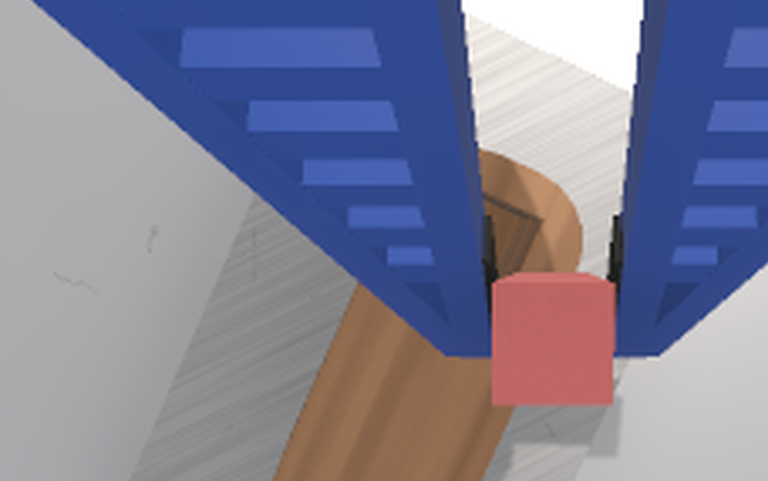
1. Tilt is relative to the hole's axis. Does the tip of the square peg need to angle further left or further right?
Further left
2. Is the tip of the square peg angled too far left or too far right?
Too far right
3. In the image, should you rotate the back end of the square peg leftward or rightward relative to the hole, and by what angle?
Rightward, 7°
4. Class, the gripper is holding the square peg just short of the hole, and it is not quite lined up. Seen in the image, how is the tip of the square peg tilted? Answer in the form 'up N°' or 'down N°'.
down 3°
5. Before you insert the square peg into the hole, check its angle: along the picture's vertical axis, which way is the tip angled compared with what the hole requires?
Down
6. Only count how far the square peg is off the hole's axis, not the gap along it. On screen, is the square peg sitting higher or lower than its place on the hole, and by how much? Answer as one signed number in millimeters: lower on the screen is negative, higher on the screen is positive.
-9 mm
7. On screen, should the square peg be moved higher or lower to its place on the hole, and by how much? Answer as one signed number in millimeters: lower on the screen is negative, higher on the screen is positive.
+9 mm
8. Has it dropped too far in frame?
Yes
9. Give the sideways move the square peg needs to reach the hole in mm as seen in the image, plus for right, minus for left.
-9 mm
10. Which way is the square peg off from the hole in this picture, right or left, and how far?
Right, 9 mm
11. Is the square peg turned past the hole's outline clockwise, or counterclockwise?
counterclockwise
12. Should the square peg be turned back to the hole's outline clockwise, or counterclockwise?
clockwise
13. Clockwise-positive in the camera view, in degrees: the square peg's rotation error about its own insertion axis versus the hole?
-24°
